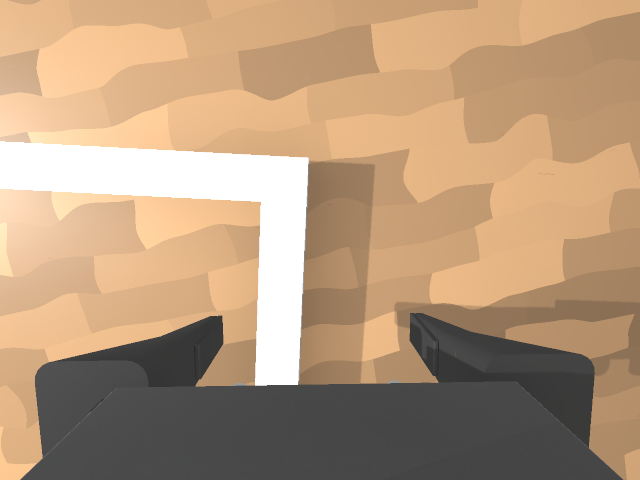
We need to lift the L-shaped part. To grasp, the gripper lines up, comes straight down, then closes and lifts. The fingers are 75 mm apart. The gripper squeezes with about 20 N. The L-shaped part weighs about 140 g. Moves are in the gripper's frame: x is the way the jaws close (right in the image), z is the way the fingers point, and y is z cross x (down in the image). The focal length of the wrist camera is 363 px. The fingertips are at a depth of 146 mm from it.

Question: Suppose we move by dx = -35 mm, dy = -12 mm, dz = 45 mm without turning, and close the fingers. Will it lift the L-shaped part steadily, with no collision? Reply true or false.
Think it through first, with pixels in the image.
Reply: Open fingertips: (177, 276) and (321, 274)
Their height above the table: 13 mm
Way in: clear.
The fingers overlap it by 11 mm from their tips.
Width at the pads: 21 mm
Once gripped, the pads press on it head-on.
Weight: about 140 g
Center of mass: (223, 260), 31 mm horizontally from the middle of where it's gripped
The pads can hold that.
Answer: true

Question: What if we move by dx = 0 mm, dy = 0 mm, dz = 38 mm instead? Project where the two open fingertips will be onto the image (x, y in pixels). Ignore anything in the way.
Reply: (242, 302) and (390, 300)

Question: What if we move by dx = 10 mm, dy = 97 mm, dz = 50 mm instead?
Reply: (270, 462) and (402, 459)

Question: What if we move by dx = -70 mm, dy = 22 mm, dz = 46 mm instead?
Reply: (114, 339) and (256, 337)
